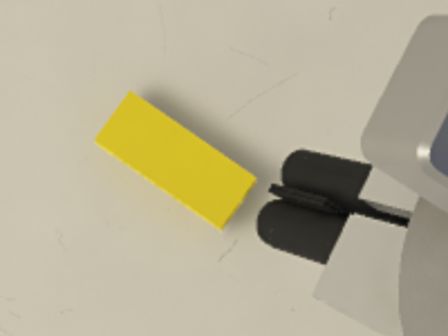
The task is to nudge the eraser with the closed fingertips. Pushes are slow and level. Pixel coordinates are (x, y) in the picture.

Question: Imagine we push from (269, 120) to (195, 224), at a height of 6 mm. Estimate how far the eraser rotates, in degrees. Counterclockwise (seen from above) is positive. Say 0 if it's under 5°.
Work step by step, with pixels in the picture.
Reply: In the picture, it goes mostly down.
The center of mass is at (175, 161).
The push's line passes right of the center of mass.
Pushing down, right of the center of mass, turns it clockwise.
Answer: -56
